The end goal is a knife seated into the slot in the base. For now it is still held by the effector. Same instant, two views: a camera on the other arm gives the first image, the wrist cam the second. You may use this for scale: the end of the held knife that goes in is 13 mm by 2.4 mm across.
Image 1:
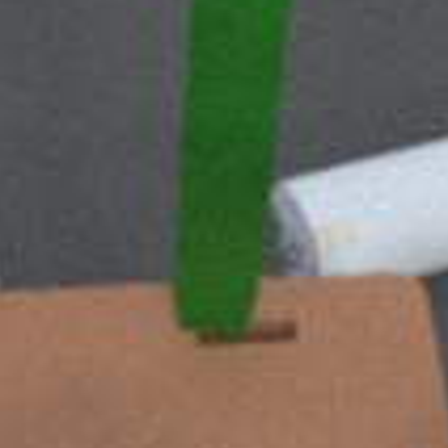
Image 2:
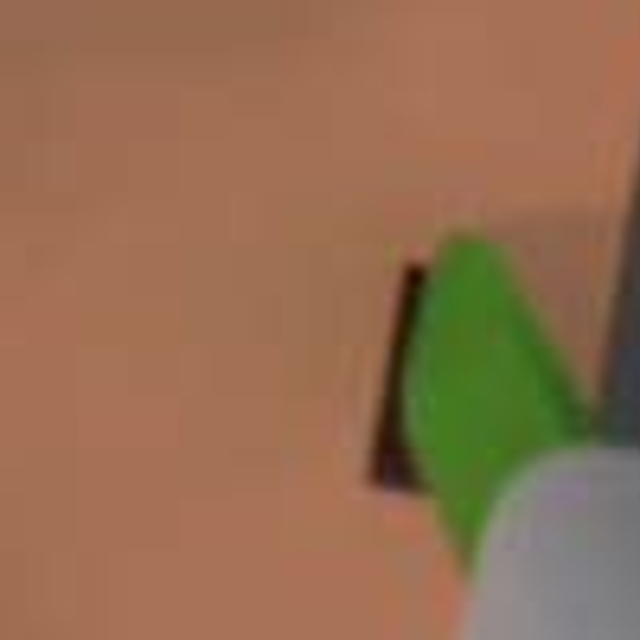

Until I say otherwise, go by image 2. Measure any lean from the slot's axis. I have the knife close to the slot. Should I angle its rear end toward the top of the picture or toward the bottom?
Top

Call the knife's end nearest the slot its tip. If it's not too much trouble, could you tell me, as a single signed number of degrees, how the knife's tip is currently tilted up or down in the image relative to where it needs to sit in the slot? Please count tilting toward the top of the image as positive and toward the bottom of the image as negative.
+8°

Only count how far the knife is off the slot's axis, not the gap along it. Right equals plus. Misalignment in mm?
0.9 mm

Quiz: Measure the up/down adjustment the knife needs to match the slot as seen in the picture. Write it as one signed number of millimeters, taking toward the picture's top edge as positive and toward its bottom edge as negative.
-5.2 mm

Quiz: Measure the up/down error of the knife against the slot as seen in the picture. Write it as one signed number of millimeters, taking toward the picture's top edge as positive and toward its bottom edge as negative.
+5.2 mm

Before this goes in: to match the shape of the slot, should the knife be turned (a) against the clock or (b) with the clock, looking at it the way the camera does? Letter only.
a

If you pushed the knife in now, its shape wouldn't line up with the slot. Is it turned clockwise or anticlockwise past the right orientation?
It's turned clockwise past it.
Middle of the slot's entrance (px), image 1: (246, 332)
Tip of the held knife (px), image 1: (211, 331)
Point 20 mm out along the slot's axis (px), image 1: (242, 239)
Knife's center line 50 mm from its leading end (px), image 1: (237, 40)
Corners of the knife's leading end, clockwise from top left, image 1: (179, 326), (244, 331), (244, 336), (178, 331)
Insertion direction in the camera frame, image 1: [0.02, 0.70, 0.72]
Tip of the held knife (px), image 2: (431, 303)
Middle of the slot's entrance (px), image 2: (418, 380)
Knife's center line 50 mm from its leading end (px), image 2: (537, 520)
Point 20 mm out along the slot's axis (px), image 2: (412, 416)
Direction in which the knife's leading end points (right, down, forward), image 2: [0.04, -0.20, 0.98]
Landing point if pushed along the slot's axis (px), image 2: (432, 302)
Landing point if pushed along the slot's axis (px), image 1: (211, 334)

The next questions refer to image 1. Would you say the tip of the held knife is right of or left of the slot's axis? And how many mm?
Left, 5.3 mm

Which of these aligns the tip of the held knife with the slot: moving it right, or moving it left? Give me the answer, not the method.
Right

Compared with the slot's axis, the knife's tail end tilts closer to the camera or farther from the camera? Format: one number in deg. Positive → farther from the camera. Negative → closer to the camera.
8
